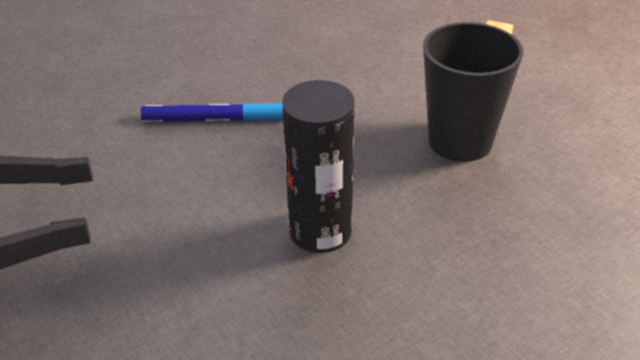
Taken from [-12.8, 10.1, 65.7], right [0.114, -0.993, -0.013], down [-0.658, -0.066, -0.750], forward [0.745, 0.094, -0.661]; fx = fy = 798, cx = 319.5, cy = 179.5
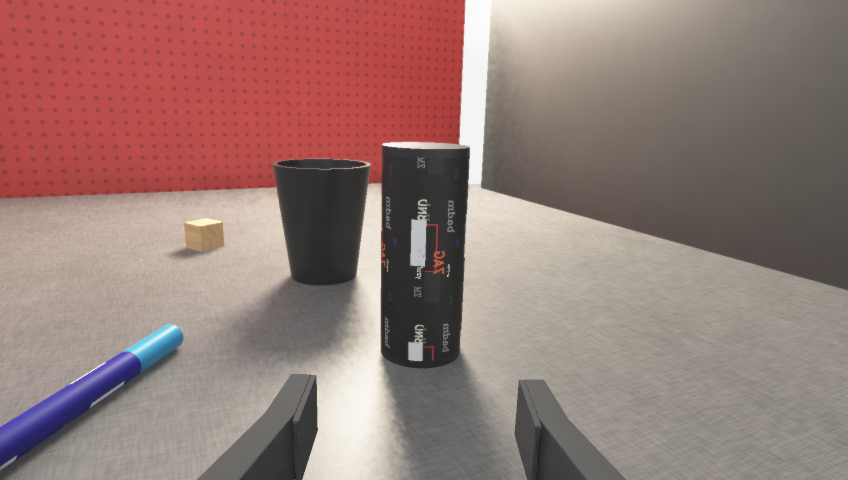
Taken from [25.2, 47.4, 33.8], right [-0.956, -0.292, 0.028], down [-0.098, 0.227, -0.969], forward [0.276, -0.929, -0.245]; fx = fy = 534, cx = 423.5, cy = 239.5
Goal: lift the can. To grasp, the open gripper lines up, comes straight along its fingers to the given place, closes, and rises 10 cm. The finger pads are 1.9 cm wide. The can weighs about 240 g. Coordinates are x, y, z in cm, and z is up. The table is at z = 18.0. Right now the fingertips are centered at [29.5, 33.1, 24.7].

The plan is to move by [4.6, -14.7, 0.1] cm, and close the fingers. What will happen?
A finger catches its edge, and pushes it aside.

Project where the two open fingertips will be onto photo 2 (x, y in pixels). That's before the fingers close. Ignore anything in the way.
[365, 260] and [470, 263]
